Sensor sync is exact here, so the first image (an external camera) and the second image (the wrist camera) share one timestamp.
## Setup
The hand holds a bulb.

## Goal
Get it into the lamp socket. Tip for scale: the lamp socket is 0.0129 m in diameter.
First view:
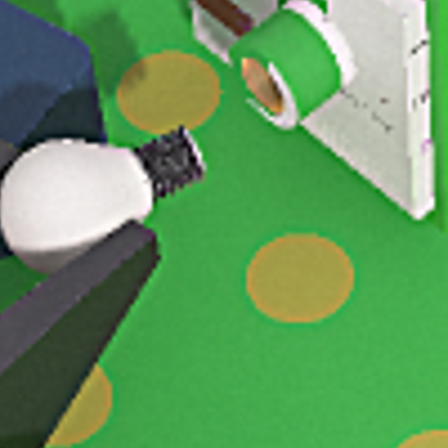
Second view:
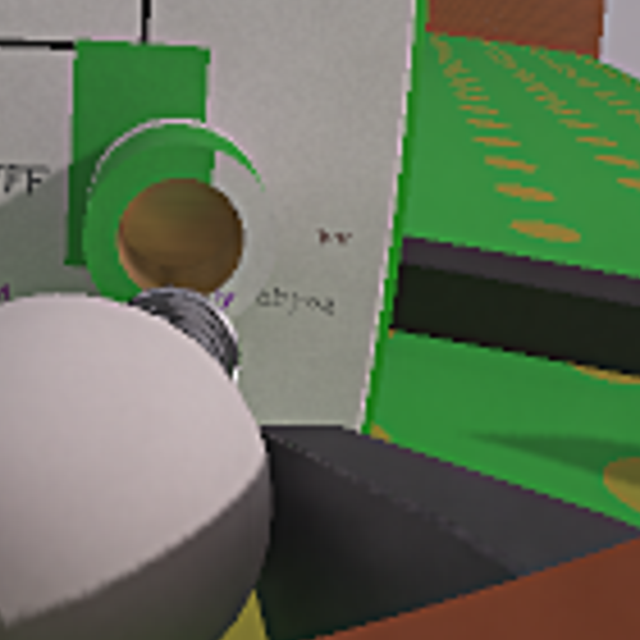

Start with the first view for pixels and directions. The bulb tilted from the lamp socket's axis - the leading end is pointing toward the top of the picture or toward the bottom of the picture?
Down

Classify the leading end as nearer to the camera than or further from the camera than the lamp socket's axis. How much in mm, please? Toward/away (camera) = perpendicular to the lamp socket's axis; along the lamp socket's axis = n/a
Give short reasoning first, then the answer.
The first view: leading end at (194, 152), lamp socket at (263, 85)
The second view: leading end at (176, 350), lamp socket at (180, 240)
Let g be the gap along the axis, d the offset away from the first view's camera, and s the offset downward in the first view
s ≈ 2.0 mm
In the first view it looks 18.6 mm out along the axis: 0.92 g + 0.39 d = 18.6
In the second view it looks -1.7 mm across the axis (right is positive): -0.72 d + 0.7 s = -1.7
Solving: g = 18.4 mm, d = 4.3 mm
Final answer: 4.3 mm further

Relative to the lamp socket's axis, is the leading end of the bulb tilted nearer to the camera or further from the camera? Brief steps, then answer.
If it were straight, the bulb would be seen about 69° from end-on
It's seen about 81° from end-on
Its back end leans 81 - 69 = 12° further from the camera, so its leading end points nearer to the camera
Final answer: Nearer

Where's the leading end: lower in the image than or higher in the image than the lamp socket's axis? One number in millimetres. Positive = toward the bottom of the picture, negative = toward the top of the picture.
2.0

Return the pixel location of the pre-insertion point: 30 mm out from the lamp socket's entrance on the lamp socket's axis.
(150, 173)

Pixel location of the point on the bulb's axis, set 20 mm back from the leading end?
(102, 194)

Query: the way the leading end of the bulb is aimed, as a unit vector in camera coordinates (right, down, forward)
[0.89, -0.44, 0.15]

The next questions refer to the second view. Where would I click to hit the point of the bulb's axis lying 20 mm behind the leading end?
(100, 452)

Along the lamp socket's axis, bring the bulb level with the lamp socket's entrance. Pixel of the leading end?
(170, 284)

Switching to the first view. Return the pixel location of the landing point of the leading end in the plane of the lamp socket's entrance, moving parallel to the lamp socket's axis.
(262, 99)
